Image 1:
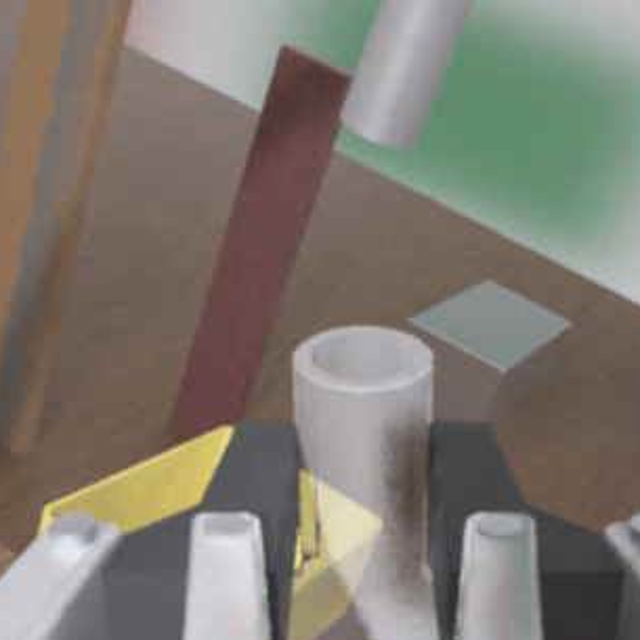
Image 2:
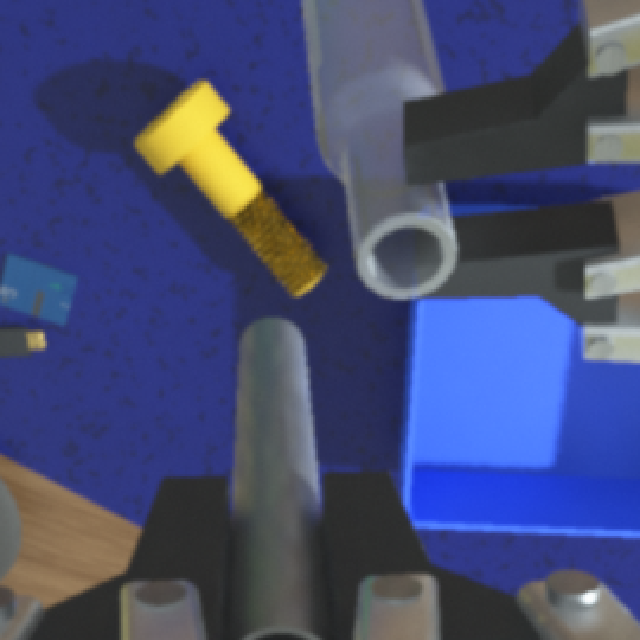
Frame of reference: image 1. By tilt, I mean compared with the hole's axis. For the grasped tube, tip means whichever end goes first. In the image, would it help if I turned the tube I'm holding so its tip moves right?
Yes
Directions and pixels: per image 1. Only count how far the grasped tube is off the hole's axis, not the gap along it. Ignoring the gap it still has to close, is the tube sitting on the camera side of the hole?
No
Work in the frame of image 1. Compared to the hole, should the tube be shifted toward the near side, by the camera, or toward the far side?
Toward the near side, 24 mm.
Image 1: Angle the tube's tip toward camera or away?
toward
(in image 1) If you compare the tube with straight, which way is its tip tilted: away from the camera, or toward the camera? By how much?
Away from the camera, 2 degrees
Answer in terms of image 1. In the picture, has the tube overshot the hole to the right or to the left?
It has overshot to the right.
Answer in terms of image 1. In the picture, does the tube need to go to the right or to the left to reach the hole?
It needs to go to the left.
